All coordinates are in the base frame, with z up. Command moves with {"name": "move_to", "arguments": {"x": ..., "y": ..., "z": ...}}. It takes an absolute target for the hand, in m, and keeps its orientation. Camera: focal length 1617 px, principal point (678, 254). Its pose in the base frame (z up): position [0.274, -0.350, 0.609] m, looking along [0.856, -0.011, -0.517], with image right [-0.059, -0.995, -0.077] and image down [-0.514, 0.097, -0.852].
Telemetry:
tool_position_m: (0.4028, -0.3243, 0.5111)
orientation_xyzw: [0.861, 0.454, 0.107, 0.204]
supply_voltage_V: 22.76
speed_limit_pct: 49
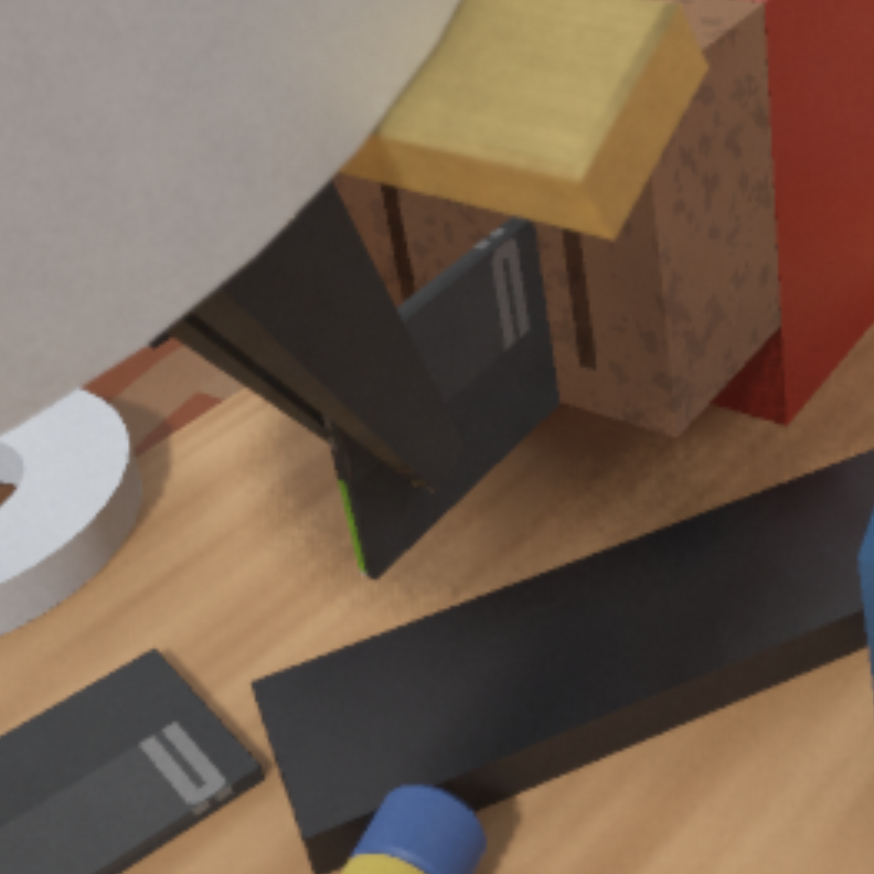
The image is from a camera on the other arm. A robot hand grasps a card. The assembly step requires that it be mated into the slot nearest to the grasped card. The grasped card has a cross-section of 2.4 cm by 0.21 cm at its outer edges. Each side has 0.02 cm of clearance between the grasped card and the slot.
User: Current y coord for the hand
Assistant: -0.3243

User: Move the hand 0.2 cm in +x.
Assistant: {"name": "move_to", "arguments": {"x": 0.4048, "y": -0.3243, "z": 0.5111}}

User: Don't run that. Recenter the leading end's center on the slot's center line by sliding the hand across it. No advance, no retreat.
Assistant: {"name": "move_to", "arguments": {"x": 0.4028, "y": -0.3243, "z": 0.5111}}
